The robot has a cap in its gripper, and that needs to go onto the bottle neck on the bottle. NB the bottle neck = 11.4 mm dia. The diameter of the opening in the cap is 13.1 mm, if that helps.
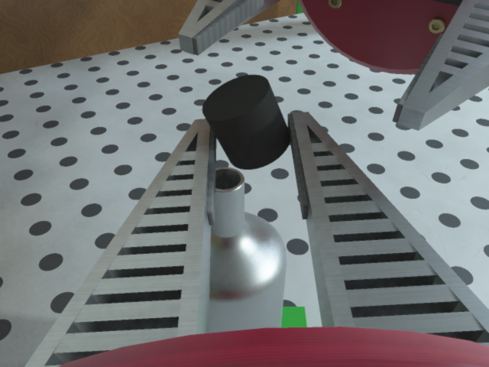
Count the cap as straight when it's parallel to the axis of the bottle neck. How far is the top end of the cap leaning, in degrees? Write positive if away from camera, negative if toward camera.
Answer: -4.8°
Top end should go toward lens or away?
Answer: away
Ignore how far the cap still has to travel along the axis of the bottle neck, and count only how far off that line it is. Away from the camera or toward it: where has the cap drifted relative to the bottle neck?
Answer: Toward it
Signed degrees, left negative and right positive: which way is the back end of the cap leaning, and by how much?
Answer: -22.0°
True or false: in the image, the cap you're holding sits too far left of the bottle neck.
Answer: False
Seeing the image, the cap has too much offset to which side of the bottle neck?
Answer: The right
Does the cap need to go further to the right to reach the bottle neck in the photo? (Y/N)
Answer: N
